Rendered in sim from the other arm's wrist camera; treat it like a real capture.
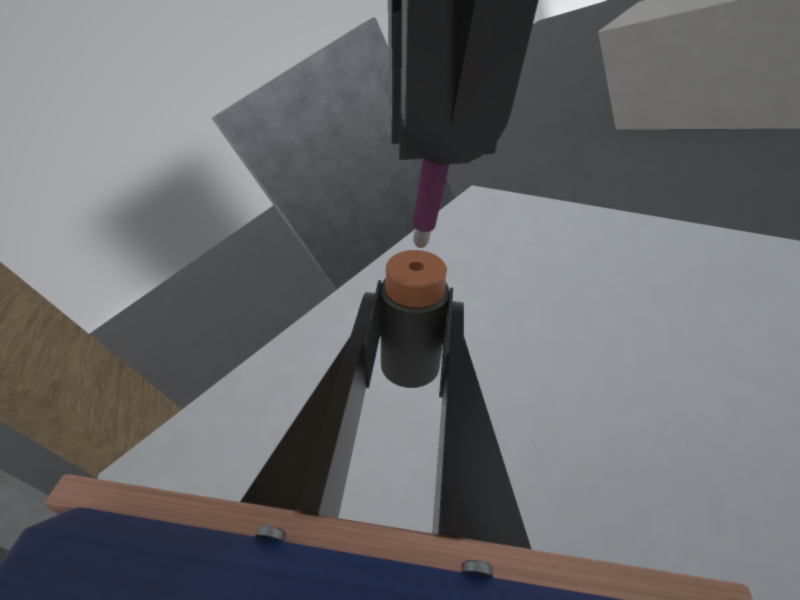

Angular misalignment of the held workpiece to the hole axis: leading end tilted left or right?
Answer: left

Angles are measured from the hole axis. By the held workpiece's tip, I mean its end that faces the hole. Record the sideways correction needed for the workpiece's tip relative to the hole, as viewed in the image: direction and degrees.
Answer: Right, 5°

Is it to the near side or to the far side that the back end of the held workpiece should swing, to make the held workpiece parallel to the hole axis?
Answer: far side

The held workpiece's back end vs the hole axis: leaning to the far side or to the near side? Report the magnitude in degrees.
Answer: near side, 7°

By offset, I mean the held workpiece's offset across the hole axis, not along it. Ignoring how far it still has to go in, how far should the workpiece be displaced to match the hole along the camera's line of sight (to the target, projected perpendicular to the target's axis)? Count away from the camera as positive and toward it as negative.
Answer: +1.1 mm

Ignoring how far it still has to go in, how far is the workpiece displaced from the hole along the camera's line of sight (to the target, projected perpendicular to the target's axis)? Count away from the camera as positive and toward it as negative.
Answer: -1.1 mm
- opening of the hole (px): x=416, y=266
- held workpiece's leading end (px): x=420, y=244
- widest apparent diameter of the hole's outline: 16 px
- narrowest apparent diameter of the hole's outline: 9 px
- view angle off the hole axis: 54°
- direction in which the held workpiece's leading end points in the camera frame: [-0.10, 0.68, 0.73]
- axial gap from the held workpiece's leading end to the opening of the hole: 7.8 mm
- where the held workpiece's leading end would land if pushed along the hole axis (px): x=418, y=268
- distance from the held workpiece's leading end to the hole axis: 1.2 mm
